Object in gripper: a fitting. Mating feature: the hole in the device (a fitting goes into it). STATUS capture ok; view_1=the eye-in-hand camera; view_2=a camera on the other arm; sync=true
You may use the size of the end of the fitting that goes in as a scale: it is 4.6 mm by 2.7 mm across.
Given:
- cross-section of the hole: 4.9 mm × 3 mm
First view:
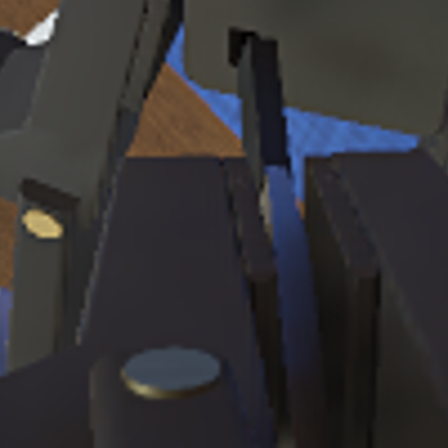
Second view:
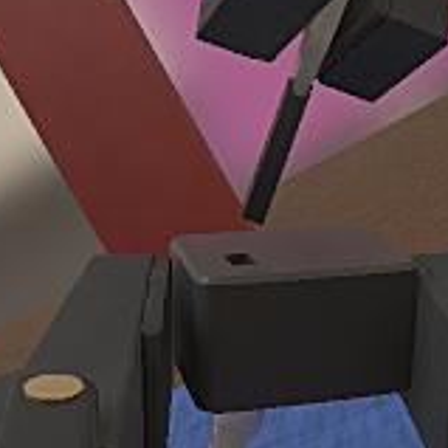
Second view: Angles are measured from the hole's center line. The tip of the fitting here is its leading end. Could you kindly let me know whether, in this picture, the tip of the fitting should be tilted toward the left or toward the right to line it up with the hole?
The tip should be tilted toward the right.
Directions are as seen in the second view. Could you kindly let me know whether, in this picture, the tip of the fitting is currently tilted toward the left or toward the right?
The tip is tilted toward the left.
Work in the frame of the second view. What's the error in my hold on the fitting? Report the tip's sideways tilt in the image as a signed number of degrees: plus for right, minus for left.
-19.6°
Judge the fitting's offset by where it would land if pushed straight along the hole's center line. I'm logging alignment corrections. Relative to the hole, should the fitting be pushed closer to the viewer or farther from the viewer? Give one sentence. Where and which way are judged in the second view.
It should be pushed closer to the viewer.
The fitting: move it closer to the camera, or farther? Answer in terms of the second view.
Closer
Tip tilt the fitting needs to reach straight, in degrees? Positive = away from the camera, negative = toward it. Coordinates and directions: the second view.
+3.2°
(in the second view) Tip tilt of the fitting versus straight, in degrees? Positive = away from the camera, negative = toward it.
-3.2°
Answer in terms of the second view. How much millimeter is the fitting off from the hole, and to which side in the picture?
1.3 mm to the right
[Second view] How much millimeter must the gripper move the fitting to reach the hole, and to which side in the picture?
1.3 mm to the left
